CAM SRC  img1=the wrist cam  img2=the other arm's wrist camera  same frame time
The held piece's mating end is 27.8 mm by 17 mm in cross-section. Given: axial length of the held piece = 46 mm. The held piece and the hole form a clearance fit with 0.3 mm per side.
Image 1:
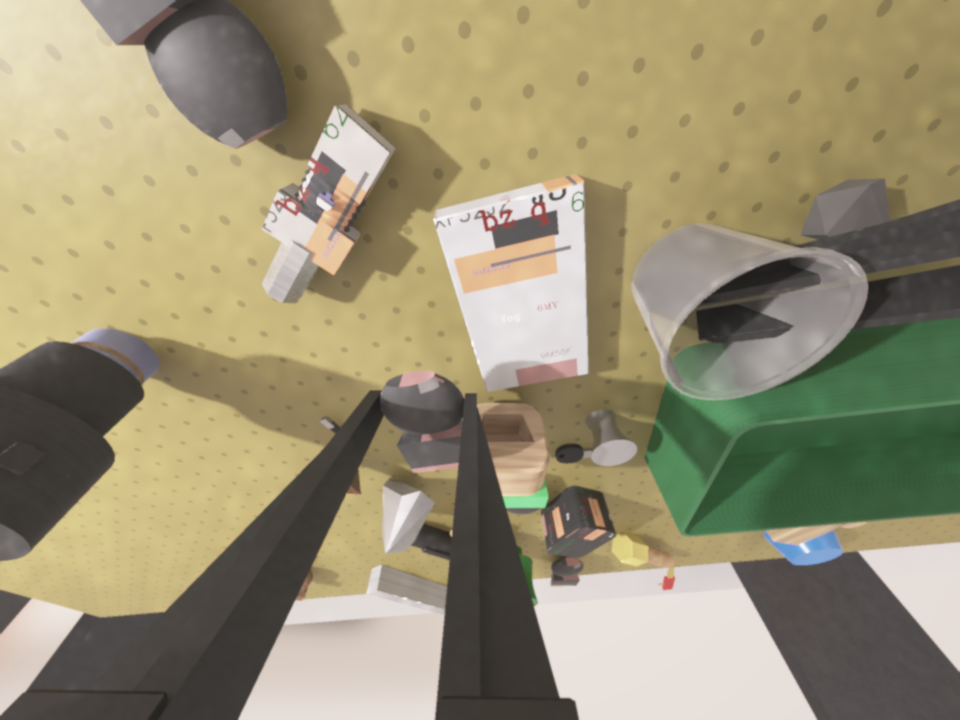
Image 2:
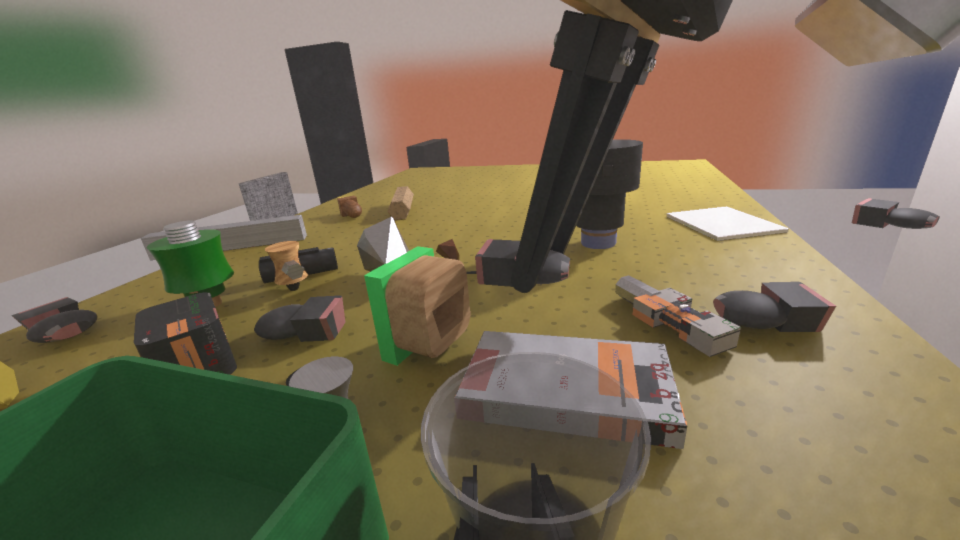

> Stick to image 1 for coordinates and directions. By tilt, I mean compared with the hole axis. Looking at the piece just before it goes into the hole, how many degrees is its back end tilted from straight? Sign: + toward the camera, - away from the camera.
-2°

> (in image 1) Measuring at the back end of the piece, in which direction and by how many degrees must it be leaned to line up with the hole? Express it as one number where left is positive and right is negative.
-15°

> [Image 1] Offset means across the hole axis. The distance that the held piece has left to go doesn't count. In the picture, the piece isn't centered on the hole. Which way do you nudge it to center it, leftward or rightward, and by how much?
Rightward, 27.1 mm

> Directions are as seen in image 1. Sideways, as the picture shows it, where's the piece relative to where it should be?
Too far left

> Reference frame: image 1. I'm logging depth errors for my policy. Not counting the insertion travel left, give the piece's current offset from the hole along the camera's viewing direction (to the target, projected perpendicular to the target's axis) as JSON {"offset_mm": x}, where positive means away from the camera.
{"offset_mm": -19.2}

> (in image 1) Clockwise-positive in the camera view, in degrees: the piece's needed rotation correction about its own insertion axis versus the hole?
-2°

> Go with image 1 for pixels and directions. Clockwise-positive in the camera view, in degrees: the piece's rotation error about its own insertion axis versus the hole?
2°
